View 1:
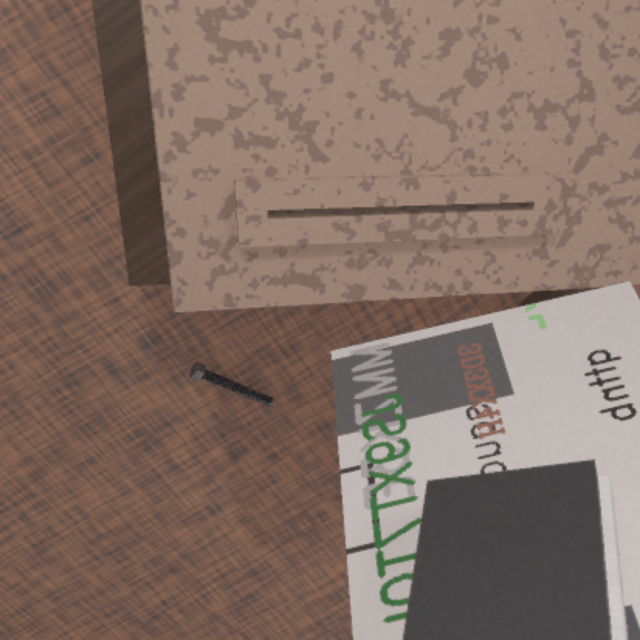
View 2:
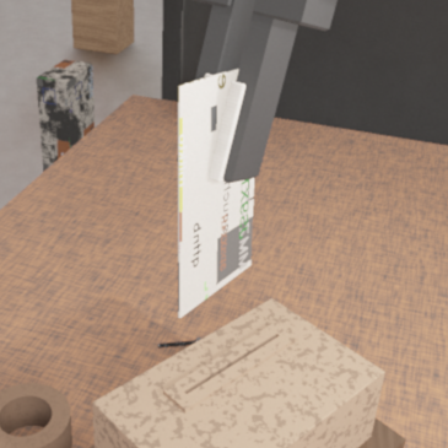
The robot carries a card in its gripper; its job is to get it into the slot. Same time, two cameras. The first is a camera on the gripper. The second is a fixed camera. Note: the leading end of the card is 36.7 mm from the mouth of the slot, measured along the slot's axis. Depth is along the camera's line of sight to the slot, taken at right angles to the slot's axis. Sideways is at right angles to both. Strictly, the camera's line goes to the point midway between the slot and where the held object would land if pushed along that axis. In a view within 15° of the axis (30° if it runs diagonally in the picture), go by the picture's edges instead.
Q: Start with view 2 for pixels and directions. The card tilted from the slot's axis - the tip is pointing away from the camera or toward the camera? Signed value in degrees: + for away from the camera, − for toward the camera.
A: -9

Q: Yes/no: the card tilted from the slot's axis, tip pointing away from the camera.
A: No

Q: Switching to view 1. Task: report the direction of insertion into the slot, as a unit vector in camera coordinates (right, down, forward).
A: [-0.29, -0.49, 0.82]

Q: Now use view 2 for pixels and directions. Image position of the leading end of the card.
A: (217, 289)

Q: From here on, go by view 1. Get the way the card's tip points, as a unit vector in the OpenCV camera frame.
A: [-0.19, -0.61, 0.77]

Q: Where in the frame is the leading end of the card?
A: (481, 317)

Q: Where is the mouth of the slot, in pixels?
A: (406, 210)

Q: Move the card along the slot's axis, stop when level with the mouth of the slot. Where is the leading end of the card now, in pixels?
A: (434, 239)

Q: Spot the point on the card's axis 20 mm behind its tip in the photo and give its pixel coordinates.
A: (502, 388)

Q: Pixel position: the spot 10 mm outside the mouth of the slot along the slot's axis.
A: (416, 228)

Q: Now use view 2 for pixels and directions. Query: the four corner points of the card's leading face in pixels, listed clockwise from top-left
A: (180, 316), (247, 266), (249, 266), (182, 317)

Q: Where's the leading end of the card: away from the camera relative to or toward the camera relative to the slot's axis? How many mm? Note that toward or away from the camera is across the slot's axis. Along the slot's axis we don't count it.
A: 0 mm

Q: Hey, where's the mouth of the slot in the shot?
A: (234, 362)

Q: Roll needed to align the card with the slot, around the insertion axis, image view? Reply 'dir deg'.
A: cw 15

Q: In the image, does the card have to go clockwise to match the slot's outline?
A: Yes.

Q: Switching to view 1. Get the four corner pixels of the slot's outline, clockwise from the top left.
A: (270, 210), (532, 201), (531, 210), (270, 218)

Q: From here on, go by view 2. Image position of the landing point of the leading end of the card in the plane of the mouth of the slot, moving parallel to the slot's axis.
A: (212, 360)

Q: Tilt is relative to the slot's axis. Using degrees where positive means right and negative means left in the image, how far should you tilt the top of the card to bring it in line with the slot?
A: 2°

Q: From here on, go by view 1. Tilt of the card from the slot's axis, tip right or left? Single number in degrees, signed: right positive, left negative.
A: 9

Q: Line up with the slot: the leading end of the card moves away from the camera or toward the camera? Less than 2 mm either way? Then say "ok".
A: Toward

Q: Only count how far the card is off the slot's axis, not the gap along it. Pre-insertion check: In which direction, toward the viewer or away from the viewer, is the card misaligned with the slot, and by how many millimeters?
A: Away from the viewer, 9 mm
